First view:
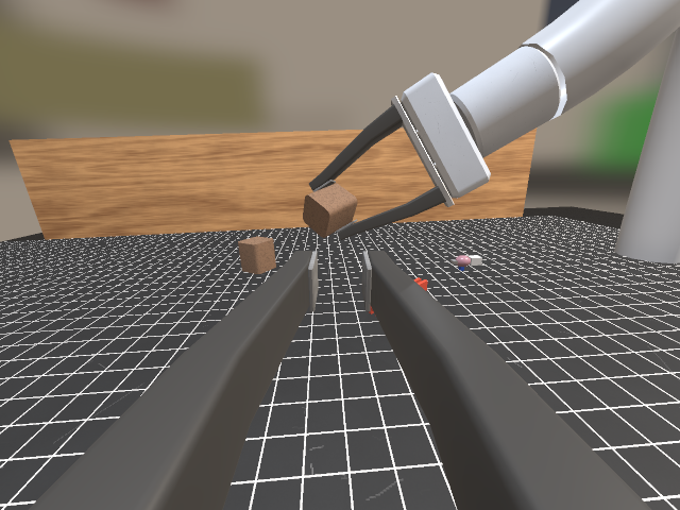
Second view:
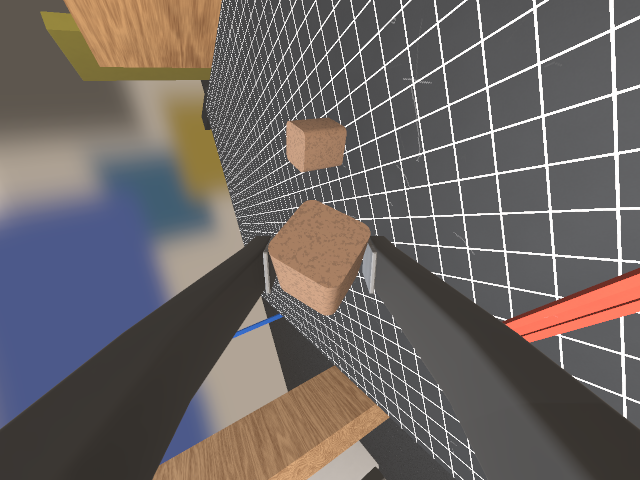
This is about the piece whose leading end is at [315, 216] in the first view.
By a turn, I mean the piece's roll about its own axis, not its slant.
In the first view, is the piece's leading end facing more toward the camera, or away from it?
Toward
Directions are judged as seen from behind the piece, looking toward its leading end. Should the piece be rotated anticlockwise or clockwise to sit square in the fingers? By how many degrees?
32° anticlockwise
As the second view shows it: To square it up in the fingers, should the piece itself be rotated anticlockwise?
Yes
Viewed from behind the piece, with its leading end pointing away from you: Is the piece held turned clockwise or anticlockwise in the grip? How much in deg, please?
32° clockwise
